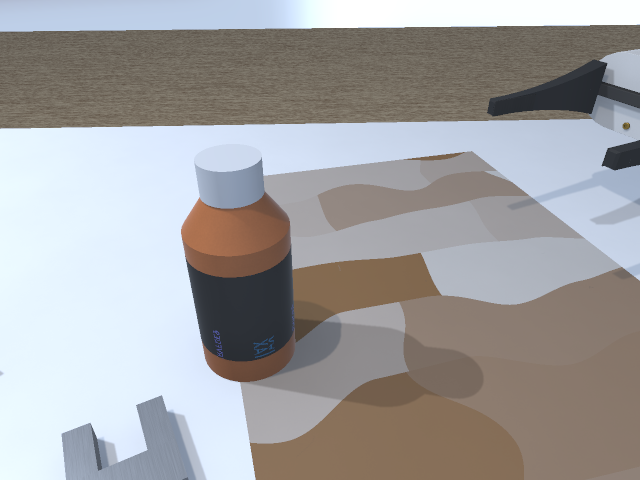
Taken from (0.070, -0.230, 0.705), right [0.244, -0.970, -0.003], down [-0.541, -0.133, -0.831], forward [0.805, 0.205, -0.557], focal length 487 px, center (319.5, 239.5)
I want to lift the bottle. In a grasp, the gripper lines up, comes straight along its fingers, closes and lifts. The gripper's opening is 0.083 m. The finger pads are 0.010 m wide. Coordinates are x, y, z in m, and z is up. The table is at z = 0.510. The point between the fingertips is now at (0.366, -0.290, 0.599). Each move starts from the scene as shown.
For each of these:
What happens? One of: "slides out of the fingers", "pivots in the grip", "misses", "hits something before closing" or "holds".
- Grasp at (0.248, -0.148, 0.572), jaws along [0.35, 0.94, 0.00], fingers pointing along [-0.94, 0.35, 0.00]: holds
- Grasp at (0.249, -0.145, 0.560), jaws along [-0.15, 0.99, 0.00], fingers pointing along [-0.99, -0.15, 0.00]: holds
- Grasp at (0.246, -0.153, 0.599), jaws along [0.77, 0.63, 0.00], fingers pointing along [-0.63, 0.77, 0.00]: slides out of the fingers
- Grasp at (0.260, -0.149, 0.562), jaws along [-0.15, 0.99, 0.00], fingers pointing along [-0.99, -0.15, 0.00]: slides out of the fingers
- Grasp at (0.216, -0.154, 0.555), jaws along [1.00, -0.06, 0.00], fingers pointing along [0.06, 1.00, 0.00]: hits something before closing
